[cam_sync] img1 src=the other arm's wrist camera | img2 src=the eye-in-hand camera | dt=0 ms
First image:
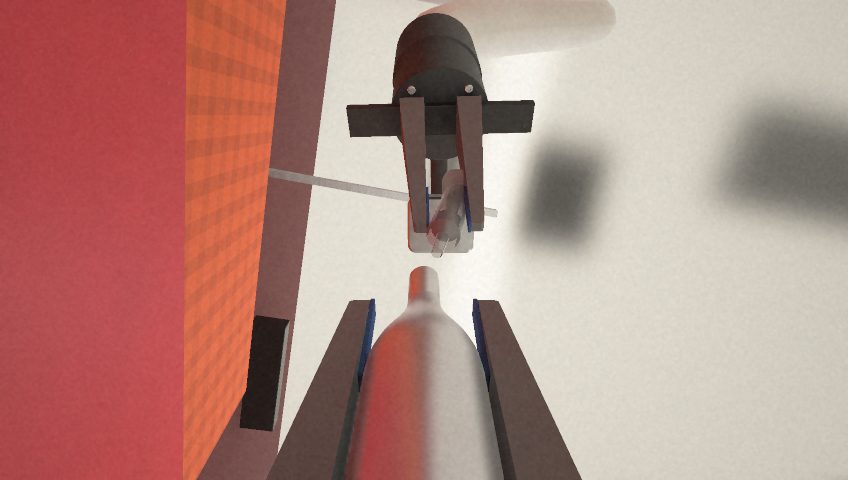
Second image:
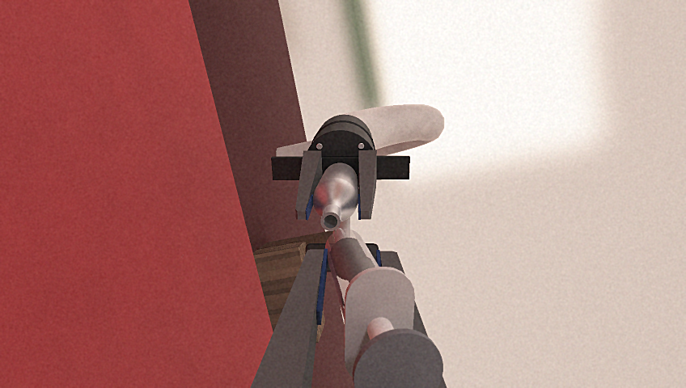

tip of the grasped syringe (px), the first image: (436, 252)
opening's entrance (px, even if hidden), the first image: (423, 279)
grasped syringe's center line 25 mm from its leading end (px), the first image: (445, 228)
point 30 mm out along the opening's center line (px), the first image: (423, 241)
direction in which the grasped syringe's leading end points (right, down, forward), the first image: [-0.18, 0.40, -0.90]
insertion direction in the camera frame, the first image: [0.00, 0.41, -0.91]
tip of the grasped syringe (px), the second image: (338, 232)
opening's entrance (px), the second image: (330, 221)
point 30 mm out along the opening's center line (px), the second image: (325, 243)
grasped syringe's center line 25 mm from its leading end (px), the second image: (347, 255)
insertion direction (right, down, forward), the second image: [0.03, -0.21, 0.98]
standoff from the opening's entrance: 25.8 mm
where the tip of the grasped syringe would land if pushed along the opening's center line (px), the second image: (340, 215)
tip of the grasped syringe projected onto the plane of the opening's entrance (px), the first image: (439, 287)
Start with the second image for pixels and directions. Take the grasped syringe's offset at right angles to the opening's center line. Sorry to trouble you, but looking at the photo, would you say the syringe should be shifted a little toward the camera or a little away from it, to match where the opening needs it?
away
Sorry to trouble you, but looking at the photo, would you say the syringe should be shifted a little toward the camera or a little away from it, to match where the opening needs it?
away
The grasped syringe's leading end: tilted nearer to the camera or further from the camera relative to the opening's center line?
further
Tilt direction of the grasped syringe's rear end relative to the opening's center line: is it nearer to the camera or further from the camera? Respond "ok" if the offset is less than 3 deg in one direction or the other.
ok
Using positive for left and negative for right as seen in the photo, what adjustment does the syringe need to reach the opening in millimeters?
+4.2 mm
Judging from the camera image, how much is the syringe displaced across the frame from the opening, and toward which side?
4.2 mm toward the right
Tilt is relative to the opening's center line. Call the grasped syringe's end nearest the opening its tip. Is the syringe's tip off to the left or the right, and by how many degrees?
The left, 10°
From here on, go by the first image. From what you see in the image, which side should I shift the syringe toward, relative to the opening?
The left
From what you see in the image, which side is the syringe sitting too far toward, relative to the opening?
The right
